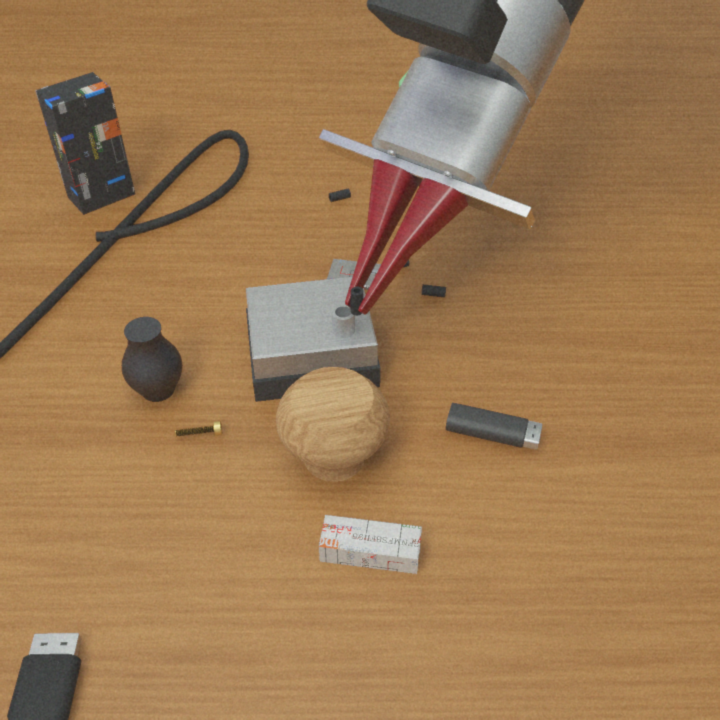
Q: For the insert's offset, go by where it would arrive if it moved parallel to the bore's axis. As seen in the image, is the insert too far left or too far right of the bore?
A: Too far right

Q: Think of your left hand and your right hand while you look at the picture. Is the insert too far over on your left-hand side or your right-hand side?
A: It's too far over on the right-hand side.
